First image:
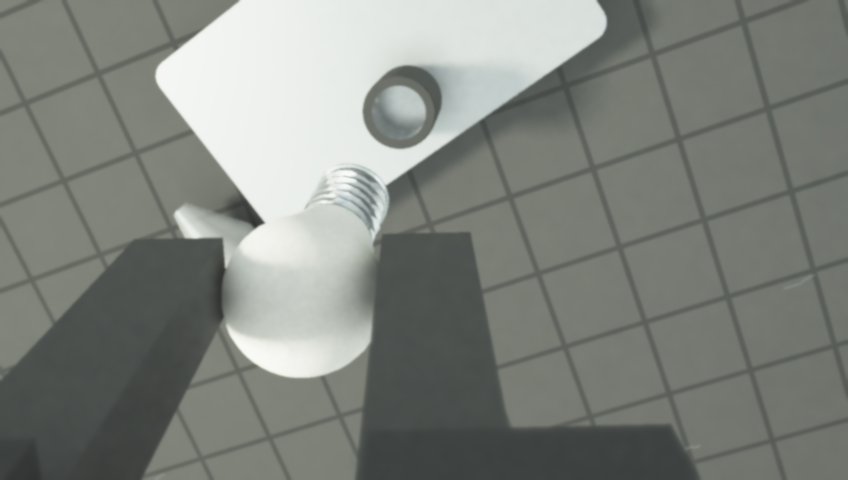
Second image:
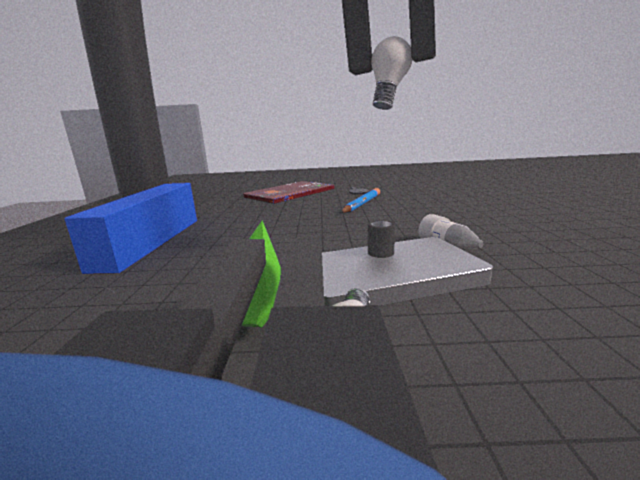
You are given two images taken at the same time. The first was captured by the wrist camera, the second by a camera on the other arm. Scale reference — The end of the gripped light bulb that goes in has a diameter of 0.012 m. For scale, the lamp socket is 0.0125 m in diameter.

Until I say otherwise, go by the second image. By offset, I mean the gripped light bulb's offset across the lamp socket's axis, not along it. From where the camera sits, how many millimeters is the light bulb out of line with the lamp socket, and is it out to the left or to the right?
1 mm, to the left

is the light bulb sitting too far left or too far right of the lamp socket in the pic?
too far left

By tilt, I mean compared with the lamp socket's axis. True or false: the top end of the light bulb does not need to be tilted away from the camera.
True

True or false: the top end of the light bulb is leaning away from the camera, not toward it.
True

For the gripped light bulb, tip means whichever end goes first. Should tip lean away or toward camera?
away

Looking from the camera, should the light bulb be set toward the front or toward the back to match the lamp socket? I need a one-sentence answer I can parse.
It should be set toward the front.

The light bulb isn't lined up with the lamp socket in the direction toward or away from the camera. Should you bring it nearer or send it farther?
Nearer

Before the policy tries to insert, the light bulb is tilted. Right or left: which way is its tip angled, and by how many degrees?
Left, 11 degrees

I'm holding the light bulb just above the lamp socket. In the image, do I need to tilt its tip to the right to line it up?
Yes
